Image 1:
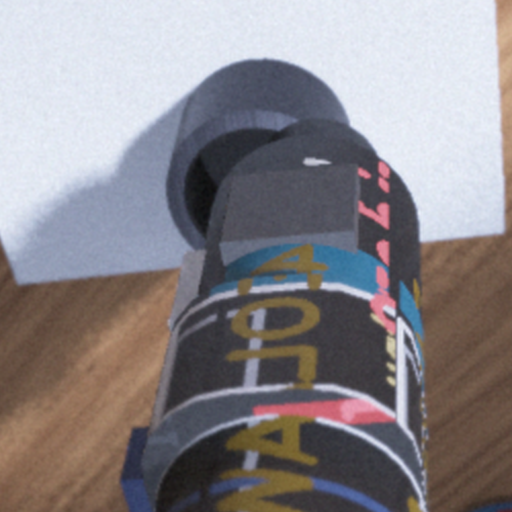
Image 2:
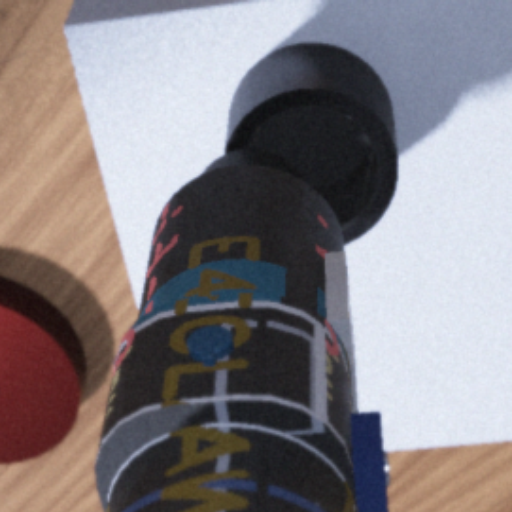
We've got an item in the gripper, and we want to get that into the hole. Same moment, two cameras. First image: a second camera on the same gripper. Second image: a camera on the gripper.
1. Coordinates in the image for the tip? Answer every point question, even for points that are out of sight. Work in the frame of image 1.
(320, 175)
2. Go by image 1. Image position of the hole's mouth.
(258, 197)
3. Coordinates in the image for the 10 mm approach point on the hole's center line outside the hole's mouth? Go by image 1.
(252, 244)
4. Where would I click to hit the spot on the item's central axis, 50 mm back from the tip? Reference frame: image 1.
(293, 472)
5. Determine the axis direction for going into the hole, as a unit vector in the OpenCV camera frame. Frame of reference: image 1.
[0.03, -0.70, 0.72]
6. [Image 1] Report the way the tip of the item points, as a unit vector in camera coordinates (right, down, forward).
[0.04, -0.70, 0.72]
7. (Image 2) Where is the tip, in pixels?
(251, 201)
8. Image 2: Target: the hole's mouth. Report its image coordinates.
(310, 174)
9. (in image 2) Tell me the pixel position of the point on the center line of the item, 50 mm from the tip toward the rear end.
(234, 476)
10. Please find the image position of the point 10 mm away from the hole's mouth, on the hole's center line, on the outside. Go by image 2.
(309, 217)
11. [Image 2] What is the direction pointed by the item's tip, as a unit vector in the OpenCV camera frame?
[0.02, -0.70, 0.72]
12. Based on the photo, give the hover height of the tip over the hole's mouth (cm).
0.1 cm
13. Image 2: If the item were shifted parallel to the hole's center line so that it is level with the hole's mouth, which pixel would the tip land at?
(251, 198)
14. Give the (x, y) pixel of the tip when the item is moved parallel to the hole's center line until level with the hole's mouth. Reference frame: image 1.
(320, 172)
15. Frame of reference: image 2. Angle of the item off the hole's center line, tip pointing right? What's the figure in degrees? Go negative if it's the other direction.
-1
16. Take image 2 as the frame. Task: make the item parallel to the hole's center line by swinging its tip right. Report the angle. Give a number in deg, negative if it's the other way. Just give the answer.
1
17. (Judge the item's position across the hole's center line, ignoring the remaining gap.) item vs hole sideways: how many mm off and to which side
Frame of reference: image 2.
7 mm, left
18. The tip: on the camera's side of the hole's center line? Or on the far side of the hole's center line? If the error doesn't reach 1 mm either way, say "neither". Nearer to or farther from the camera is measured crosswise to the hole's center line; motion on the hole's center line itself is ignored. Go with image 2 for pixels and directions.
Far side
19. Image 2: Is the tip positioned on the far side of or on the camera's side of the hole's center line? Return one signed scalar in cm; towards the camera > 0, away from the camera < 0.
-0.4
